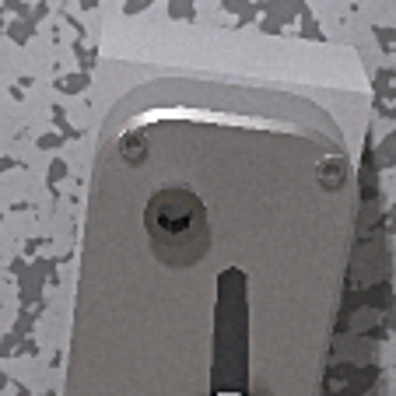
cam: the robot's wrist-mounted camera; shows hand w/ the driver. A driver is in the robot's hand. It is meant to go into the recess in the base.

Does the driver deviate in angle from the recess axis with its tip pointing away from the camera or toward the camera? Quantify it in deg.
0°

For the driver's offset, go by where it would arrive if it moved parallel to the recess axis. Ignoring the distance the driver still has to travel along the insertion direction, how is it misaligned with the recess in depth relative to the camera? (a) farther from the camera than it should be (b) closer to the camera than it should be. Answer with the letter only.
a

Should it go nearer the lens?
Yes

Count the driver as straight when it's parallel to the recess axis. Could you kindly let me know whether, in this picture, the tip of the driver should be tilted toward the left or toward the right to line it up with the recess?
The tip should be tilted toward the left.

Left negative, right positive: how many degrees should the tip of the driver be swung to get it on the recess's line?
-2°

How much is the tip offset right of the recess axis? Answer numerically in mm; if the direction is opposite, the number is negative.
7.9
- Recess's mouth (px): (174, 217)
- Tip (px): (232, 281)
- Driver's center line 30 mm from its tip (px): (230, 373)
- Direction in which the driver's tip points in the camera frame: [0.08, -0.48, 0.87]
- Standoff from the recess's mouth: 12.6 mm
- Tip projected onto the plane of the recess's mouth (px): (229, 248)
